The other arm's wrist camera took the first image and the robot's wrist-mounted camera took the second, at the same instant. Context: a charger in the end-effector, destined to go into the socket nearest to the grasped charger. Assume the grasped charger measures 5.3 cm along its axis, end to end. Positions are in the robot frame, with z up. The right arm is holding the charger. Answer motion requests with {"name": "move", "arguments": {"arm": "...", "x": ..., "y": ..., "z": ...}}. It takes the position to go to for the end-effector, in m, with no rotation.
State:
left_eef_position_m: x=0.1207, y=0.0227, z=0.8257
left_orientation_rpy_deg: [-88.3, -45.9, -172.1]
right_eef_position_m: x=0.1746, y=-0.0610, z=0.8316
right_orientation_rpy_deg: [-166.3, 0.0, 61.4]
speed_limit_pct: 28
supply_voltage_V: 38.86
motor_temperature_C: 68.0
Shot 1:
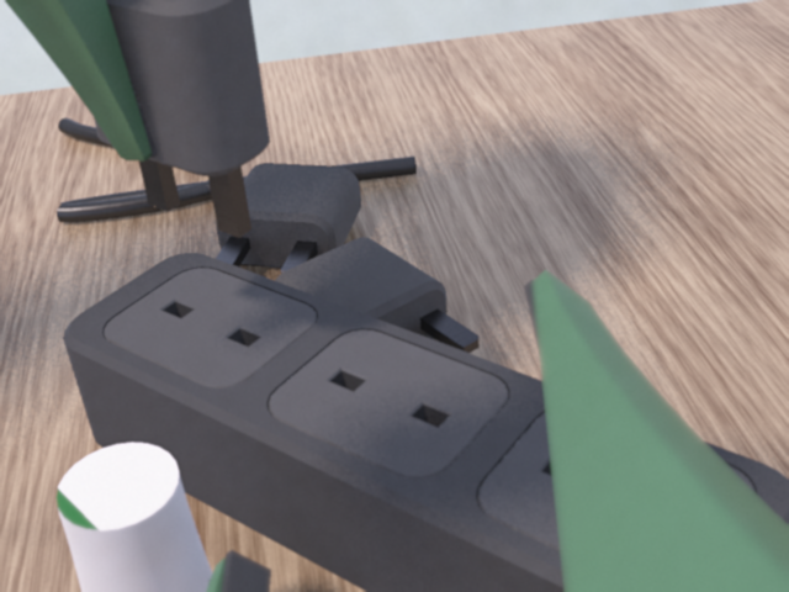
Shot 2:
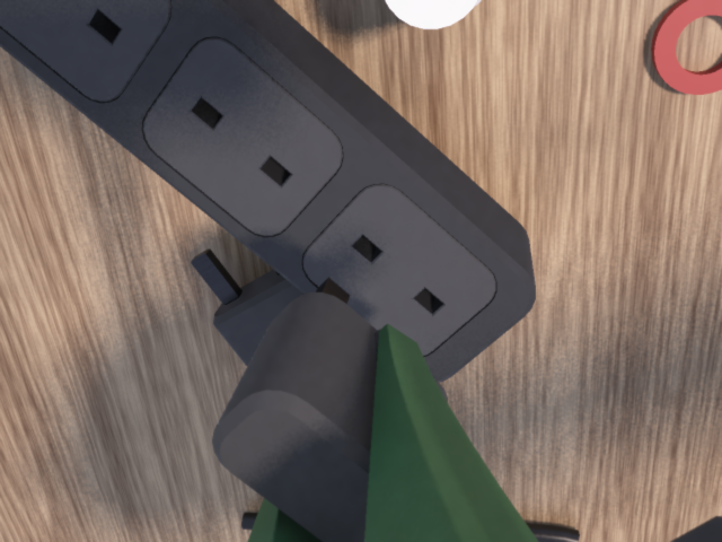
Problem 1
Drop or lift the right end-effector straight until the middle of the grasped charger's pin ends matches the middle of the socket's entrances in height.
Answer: {"name": "move", "arguments": {"arm": "right", "x": 0.1746, "y": -0.0610, "z": 0.8009}}

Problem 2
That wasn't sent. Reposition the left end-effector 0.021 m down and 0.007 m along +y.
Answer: {"name": "move", "arguments": {"arm": "left", "x": 0.1207, "y": 0.0297, "z": 0.8047}}
